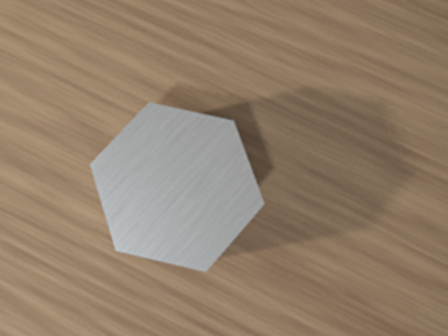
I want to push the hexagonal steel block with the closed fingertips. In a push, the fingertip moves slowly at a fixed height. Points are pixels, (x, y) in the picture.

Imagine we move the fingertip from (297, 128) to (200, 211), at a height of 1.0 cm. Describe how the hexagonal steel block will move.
It slides, and turns clockwise by about 35° (seen from above).
